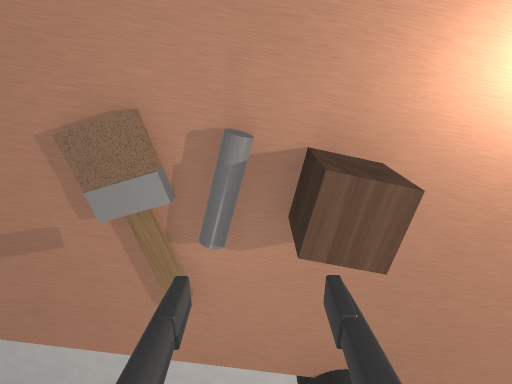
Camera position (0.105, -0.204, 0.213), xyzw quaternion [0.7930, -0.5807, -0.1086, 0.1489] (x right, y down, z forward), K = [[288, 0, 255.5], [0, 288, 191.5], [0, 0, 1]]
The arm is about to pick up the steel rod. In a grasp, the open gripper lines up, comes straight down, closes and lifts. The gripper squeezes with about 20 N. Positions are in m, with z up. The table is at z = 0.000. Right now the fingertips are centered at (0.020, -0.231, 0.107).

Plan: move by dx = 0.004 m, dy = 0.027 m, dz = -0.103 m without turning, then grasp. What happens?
It's held firmly, and lifts cleanly.

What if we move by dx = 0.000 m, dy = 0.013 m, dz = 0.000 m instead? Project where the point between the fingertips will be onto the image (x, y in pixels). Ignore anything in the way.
(230, 283)

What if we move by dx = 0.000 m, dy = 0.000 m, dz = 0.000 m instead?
(256, 290)

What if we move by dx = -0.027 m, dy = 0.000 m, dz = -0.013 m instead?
(241, 313)
